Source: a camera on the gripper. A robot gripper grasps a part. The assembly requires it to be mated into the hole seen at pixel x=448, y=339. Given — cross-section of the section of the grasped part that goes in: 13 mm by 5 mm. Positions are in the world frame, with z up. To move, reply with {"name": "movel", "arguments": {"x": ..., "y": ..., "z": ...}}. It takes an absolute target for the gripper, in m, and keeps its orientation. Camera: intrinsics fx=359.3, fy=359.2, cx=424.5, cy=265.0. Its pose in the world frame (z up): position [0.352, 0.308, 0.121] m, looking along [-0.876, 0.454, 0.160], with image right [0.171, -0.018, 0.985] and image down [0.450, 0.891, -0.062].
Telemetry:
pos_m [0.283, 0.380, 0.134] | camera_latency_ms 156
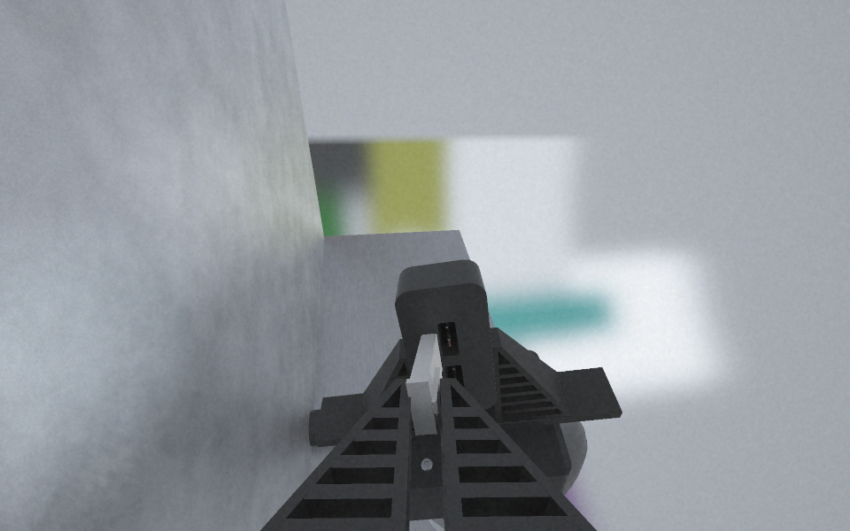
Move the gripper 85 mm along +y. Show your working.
Now at [0.283, 0.380, 0.134]
Move by [0.000, 0.085, 0.000]
x: 0.283 + 0.000 = 0.283
y: 0.380 + 0.085 = 0.465
z: 0.134 + 0.000 = 0.134
Answer: {"name": "movel", "arguments": {"x": 0.283, "y": 0.465, "z": 0.134}}

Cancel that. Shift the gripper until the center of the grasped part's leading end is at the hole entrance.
{"name": "movel", "arguments": {"x": 0.282, "y": 0.376, "z": 0.140}}
